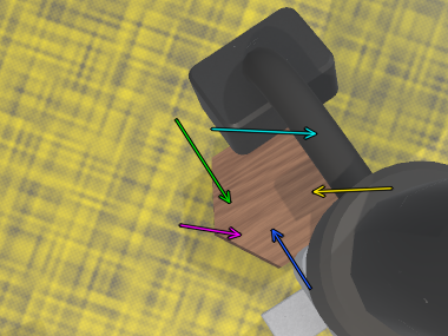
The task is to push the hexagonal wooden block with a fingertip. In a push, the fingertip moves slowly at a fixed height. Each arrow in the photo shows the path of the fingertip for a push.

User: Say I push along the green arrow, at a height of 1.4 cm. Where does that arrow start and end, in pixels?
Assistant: From (176, 119) to (229, 202)

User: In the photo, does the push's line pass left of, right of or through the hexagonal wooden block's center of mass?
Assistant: Left of it

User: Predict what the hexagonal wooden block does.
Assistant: It slides, and turns counterclockwise by about 25° (seen from above).
